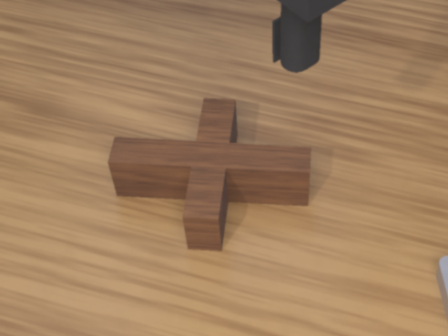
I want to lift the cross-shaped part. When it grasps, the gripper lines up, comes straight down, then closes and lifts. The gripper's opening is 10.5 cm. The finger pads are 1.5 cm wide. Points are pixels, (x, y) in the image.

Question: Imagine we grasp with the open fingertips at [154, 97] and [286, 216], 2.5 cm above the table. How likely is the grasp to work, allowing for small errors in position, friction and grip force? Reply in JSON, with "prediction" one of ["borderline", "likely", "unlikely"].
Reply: {"prediction": "borderline"}
